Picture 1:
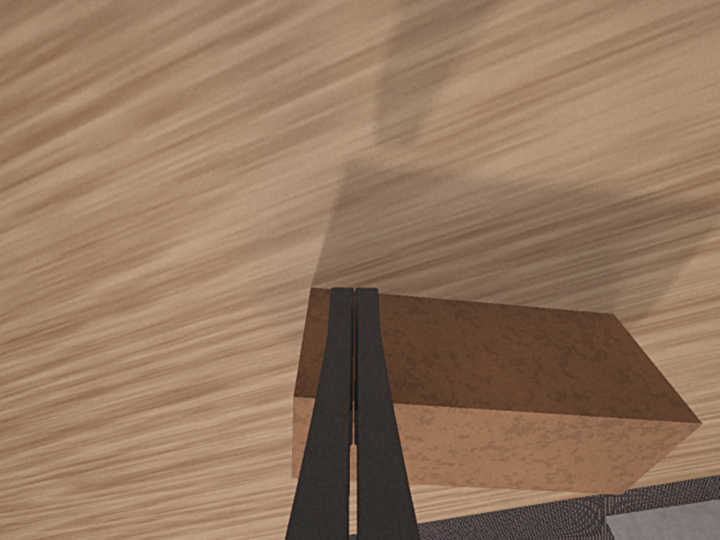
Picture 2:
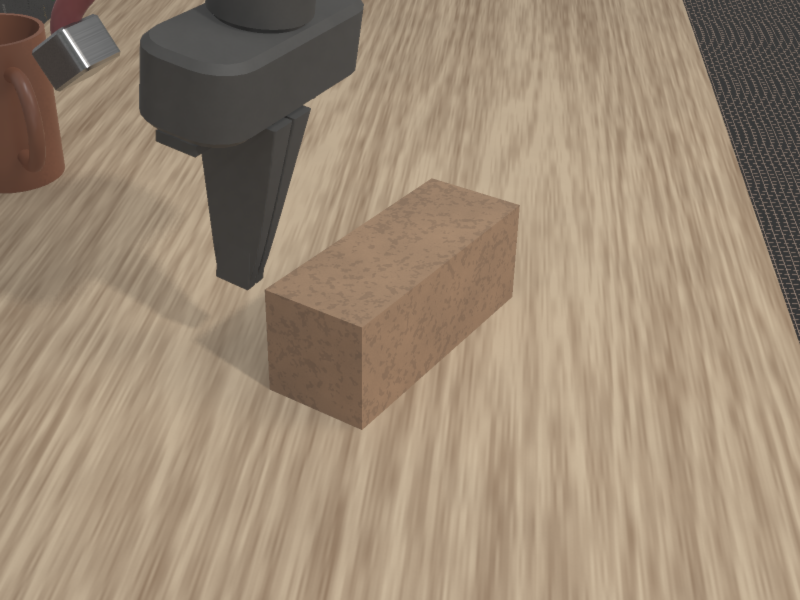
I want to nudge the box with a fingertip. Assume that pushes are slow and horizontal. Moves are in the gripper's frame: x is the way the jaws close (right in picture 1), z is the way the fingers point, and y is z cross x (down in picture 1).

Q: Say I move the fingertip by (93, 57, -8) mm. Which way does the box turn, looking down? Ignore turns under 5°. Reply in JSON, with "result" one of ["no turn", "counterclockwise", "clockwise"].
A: {"result": "clockwise"}

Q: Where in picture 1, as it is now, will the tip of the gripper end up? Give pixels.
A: (581, 414)

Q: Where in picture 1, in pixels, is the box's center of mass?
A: (464, 389)
